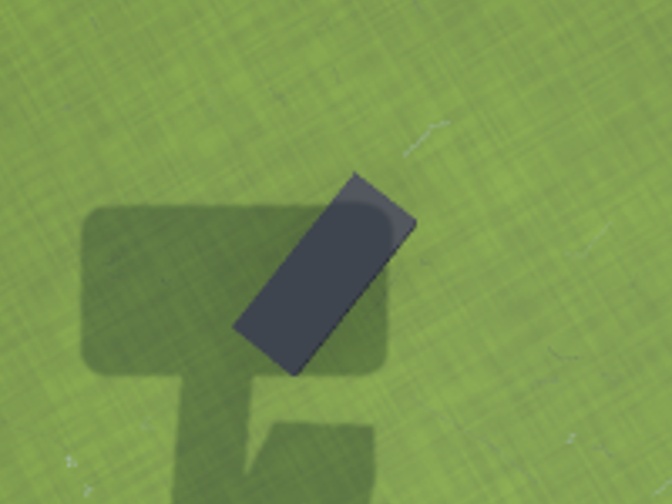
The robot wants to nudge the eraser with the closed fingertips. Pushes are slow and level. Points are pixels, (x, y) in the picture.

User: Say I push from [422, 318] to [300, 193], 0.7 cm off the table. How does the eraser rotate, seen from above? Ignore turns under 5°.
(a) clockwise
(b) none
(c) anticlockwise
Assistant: c
